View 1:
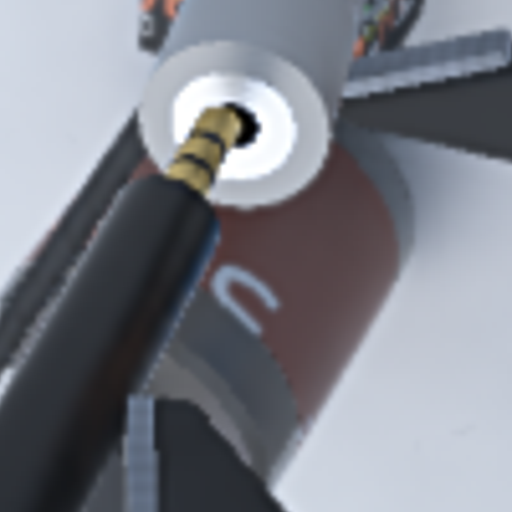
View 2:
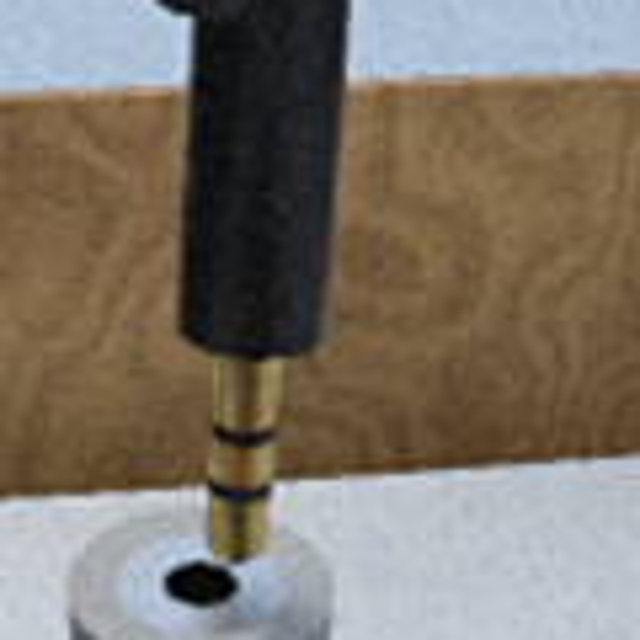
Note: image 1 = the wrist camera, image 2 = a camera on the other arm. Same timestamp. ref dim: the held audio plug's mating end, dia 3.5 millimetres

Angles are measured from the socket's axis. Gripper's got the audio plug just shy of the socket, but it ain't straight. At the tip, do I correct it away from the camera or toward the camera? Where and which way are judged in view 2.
Away
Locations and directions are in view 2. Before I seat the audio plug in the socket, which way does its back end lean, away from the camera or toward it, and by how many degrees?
Away from the camera, by 4 degrees.
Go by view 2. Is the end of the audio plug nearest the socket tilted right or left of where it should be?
left
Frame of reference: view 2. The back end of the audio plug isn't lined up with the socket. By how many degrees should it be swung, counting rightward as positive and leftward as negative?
-2°
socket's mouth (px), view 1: [233, 126]
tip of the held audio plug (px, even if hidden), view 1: [219, 121]
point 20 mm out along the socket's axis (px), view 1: [178, 277]
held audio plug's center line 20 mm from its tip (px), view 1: [141, 269]
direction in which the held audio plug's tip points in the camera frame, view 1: [0.35, -0.40, 0.85]
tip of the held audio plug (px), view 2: [235, 552]
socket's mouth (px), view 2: [200, 584]
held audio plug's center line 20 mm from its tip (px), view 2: [257, 221]
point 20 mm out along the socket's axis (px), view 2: [207, 270]
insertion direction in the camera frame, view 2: [-0.02, 0.88, 0.48]
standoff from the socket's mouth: 2.2 mm
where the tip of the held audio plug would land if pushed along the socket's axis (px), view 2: [234, 584]
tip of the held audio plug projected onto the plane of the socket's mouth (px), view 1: [225, 105]
